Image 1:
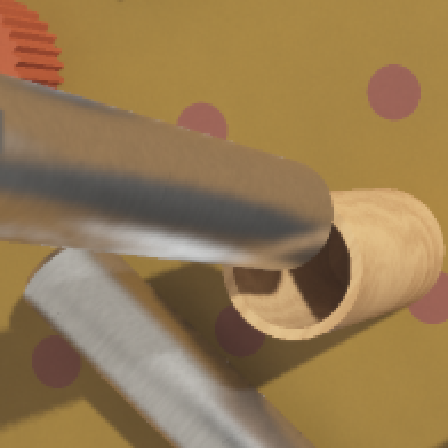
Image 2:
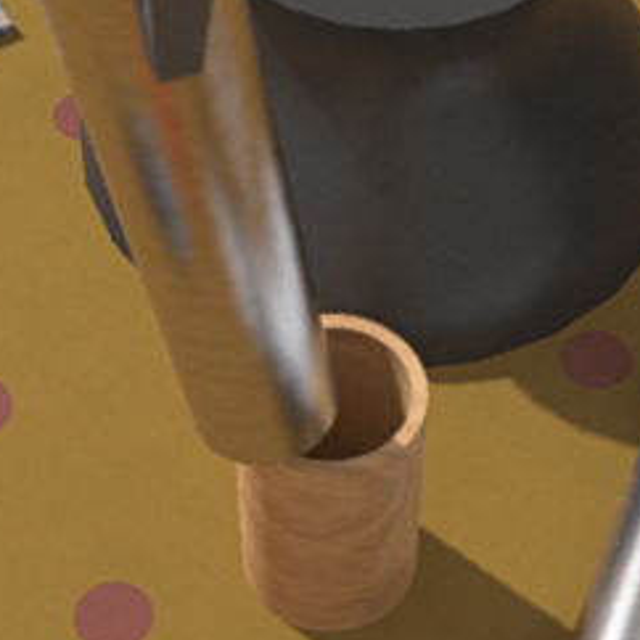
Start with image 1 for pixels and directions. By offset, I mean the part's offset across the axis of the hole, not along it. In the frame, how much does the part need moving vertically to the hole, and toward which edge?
9 mm, toward the bottom edge
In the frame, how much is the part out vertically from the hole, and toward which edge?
9 mm, toward the top edge
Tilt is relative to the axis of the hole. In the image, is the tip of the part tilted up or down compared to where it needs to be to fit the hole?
down
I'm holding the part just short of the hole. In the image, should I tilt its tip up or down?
Up
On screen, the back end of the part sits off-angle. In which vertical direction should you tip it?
Down
